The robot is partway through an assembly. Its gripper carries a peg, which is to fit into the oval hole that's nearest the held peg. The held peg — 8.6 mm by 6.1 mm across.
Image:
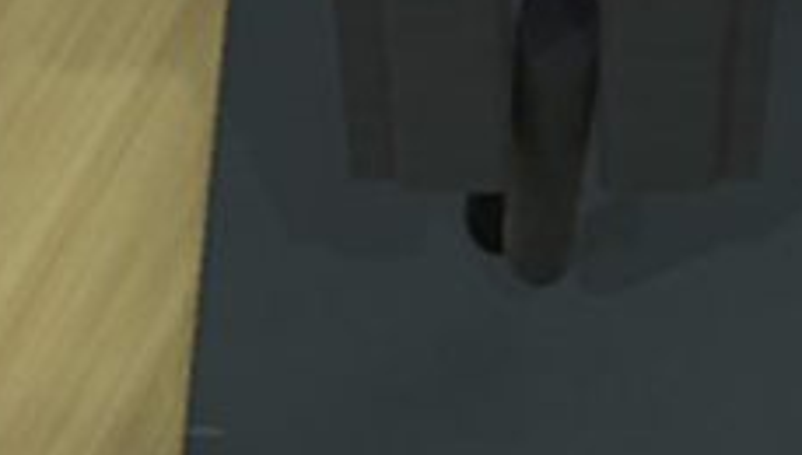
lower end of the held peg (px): x=541, y=241
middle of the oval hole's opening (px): x=501, y=210
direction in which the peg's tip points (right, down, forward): [-0.05, 0.51, 0.86]
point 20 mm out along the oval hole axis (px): x=500, y=84
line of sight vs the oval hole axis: 29.9°
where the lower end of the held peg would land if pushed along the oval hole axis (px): x=539, y=280
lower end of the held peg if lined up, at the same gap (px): x=501, y=169
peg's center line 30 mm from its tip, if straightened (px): x=547, y=32
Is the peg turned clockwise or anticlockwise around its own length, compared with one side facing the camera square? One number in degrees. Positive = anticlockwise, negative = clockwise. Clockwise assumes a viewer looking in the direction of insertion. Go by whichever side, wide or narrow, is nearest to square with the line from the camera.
4.0
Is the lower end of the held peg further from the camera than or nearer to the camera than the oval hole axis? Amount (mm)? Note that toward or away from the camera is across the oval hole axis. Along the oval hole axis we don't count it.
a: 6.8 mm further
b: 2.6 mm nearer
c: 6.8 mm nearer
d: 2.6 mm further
c
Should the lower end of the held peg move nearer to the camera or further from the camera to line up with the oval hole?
further
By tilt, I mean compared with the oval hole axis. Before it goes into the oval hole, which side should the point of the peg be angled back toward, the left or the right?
It should be angled back toward the right.
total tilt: 1.6°
